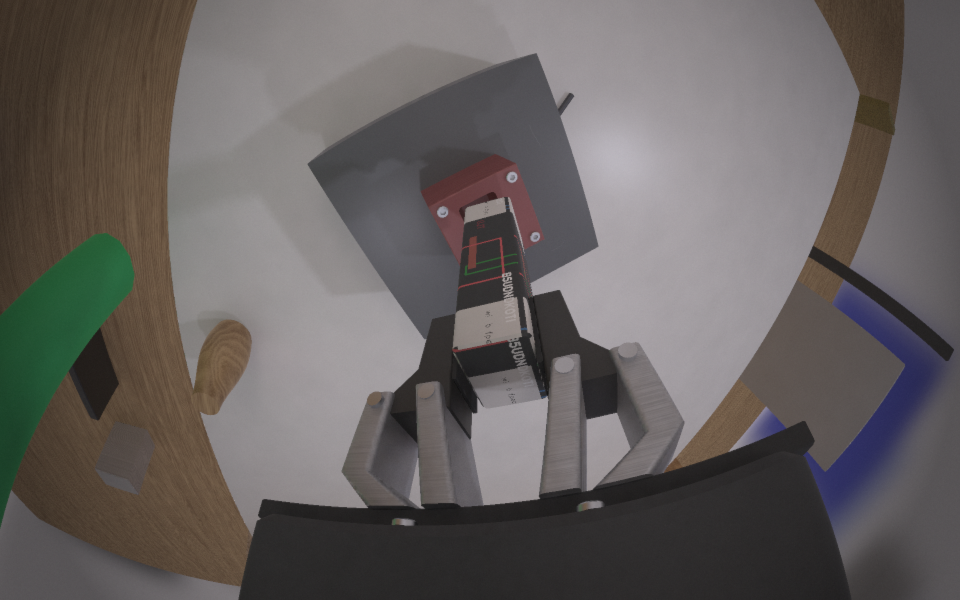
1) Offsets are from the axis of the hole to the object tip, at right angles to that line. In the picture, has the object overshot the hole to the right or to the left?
It has overshot to the left.

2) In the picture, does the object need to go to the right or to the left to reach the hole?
It needs to go to the right.

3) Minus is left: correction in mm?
4.0 mm

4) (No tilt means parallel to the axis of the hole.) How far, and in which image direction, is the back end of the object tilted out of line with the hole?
16° to the left

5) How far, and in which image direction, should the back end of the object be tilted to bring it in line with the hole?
16° to the right

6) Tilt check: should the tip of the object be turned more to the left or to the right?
left

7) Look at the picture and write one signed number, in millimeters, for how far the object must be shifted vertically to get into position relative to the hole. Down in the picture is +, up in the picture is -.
+6.9 mm

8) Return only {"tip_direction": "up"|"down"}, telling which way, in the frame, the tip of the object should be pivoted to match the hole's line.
{"tip_direction": "down"}

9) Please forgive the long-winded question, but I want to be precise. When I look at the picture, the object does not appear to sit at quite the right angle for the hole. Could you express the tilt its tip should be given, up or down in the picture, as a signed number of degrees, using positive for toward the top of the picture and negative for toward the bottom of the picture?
-8°

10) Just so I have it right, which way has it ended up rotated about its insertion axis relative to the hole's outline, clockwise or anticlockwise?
Clockwise
